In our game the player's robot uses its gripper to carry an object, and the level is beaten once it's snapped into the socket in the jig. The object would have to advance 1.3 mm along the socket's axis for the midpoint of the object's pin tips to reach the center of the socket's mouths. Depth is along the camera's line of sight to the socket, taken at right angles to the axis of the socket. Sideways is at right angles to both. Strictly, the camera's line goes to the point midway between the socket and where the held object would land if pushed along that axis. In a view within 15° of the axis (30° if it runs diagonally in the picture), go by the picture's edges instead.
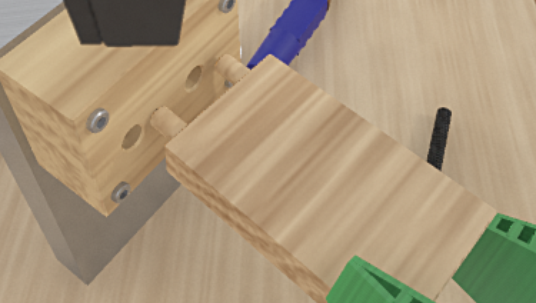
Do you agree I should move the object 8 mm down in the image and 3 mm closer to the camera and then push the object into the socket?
Not yet. Tilt the object's tail end 6° up in the image, pivoting on its leading end. Then make that move, and push it straight in.
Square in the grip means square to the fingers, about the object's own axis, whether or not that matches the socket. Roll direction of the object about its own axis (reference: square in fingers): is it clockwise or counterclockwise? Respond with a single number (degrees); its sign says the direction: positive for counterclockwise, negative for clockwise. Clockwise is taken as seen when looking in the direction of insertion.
31
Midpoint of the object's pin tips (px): [189, 87]
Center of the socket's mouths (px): [165, 107]
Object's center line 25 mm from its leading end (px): [264, 145]
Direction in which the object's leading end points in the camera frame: [-0.73, -0.52, 0.45]
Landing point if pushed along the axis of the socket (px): [186, 85]
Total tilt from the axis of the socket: 7°
